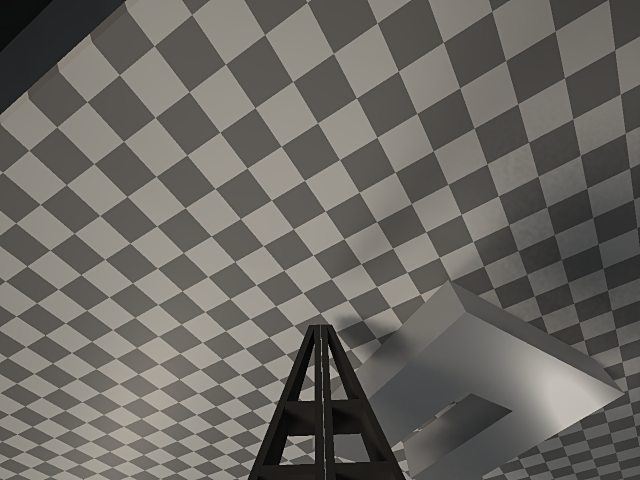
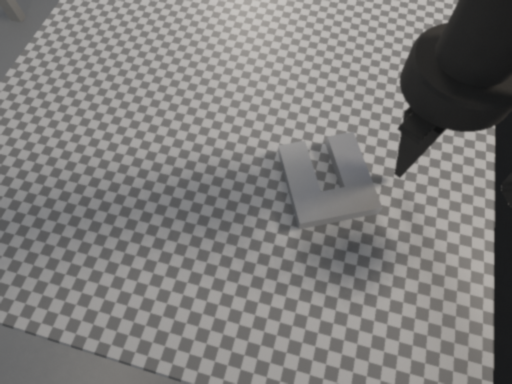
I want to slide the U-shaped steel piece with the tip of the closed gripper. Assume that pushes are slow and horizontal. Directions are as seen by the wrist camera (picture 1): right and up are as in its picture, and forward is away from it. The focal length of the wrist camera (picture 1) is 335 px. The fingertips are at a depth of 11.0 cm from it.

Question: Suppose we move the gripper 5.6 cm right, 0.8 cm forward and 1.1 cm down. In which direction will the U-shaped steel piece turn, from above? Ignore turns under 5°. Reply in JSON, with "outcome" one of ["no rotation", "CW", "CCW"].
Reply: {"outcome": "CW"}

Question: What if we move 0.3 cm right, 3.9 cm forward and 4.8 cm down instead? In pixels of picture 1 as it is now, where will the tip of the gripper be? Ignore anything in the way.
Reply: (327, 415)

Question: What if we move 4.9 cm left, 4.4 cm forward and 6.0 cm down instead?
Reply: (213, 435)

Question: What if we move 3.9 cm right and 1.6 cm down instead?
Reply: (440, 381)
